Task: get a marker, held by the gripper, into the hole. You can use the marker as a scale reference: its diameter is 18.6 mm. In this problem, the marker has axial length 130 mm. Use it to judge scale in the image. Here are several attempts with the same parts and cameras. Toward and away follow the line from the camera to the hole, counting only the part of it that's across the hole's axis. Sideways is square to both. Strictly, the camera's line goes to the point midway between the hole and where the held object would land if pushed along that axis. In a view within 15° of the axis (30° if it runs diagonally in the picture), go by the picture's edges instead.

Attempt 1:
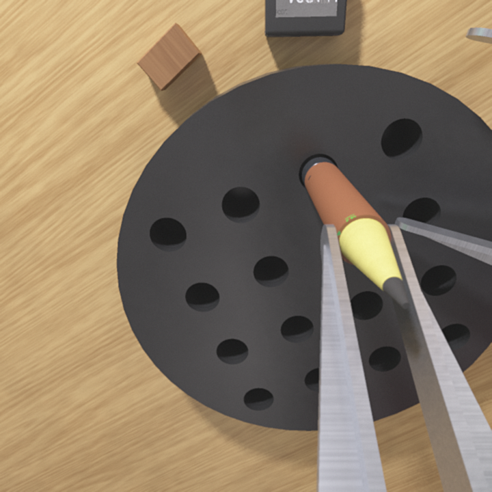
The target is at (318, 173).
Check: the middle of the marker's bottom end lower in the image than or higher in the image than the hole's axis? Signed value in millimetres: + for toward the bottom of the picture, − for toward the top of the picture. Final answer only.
0.0
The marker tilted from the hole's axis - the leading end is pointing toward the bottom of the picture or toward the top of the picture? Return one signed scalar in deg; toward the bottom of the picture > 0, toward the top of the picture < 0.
0.0
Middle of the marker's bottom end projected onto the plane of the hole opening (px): (318, 173)
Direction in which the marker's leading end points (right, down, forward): [0.00, -0.41, 0.91]

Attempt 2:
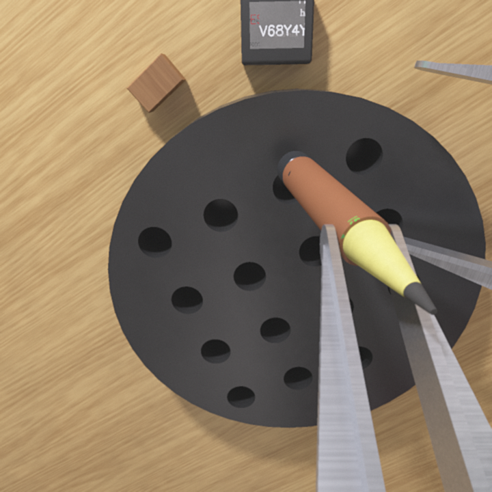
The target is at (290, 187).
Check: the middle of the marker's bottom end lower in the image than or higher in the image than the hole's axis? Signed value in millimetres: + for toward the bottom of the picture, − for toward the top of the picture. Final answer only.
-16.2
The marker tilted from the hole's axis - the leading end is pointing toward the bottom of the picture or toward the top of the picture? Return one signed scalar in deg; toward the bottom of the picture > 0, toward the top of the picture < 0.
-4.2
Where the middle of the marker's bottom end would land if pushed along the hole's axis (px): (289, 159)
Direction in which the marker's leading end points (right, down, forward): [-0.17, -0.45, 0.88]

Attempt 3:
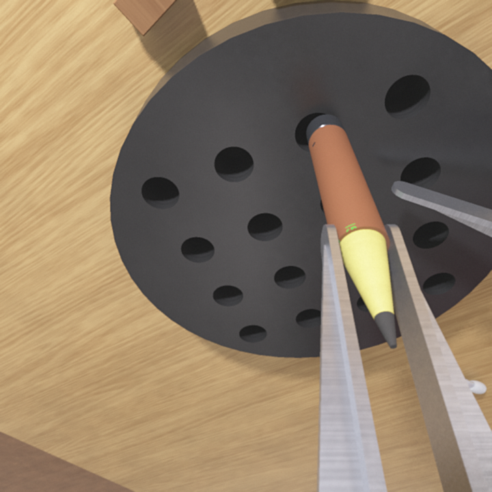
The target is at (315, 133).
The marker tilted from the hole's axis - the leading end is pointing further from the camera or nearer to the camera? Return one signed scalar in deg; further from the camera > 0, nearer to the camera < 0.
-1.2
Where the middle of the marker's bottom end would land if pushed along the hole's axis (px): (324, 130)
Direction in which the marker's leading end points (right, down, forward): [0.01, -0.66, 0.75]

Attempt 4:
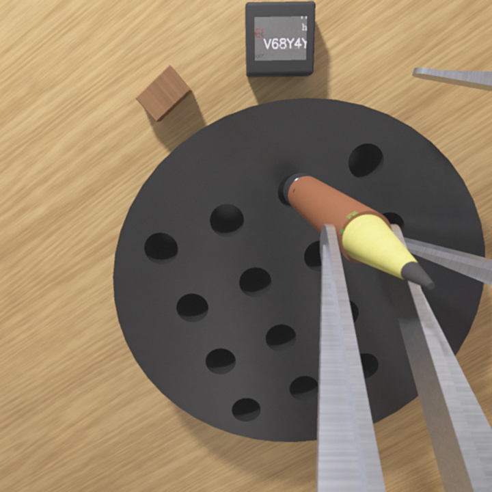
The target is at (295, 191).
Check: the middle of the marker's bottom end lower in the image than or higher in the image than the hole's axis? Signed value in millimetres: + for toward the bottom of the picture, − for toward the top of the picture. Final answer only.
-6.1
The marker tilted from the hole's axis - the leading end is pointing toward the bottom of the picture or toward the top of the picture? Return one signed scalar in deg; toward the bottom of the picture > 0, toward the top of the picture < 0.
0.1
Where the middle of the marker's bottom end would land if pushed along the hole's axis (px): (292, 181)
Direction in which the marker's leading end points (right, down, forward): [-0.12, -0.31, 0.94]

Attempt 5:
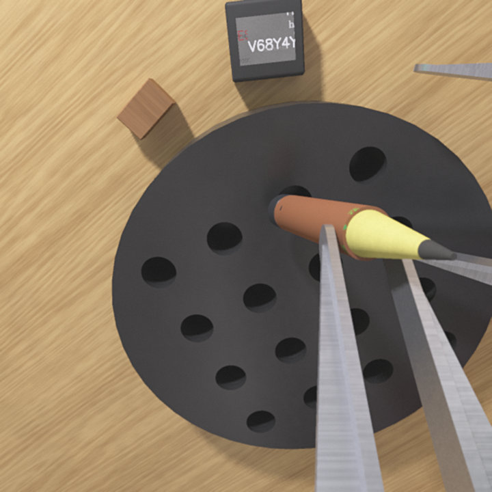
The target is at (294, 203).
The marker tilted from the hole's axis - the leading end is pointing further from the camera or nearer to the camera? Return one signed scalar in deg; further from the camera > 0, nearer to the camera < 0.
5.8
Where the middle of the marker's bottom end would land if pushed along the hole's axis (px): (280, 205)
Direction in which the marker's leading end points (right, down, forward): [-0.23, -0.17, 0.96]

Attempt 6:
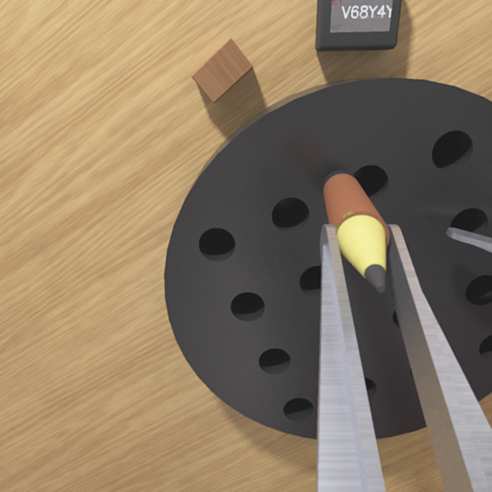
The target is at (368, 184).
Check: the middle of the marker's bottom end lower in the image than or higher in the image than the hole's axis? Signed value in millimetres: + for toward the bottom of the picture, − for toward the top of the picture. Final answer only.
0.8
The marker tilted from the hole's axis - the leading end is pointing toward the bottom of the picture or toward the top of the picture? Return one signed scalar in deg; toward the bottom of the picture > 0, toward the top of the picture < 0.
3.7
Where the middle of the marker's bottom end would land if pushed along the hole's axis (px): (338, 185)
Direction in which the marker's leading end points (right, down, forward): [0.14, -0.33, 0.93]
